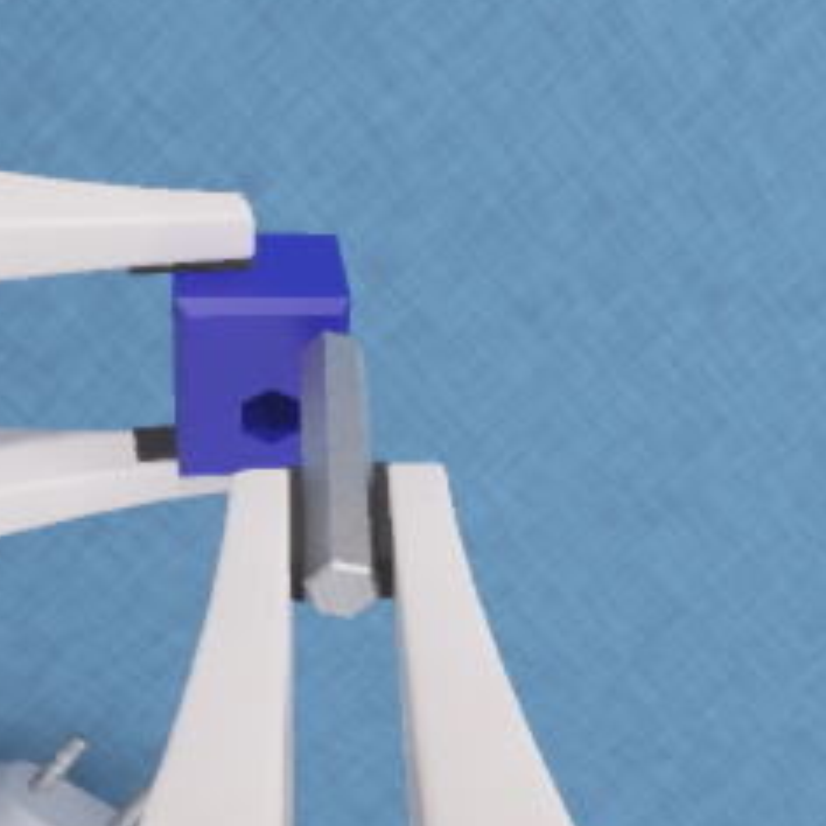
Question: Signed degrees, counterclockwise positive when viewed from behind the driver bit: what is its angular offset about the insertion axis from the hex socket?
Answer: +19

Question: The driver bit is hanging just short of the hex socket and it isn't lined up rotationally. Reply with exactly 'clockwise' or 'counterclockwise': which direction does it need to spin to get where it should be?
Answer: clockwise

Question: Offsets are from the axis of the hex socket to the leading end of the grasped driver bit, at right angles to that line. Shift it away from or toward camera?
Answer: Away

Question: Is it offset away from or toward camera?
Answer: Toward

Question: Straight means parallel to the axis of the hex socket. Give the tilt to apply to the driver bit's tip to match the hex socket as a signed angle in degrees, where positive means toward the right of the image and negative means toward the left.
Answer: -5°

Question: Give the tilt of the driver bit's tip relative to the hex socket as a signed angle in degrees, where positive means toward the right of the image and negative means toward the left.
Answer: +5°

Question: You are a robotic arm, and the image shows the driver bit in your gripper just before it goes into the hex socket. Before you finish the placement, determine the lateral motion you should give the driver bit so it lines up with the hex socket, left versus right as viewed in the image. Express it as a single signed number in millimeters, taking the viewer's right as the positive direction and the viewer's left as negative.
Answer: -8.1 mm
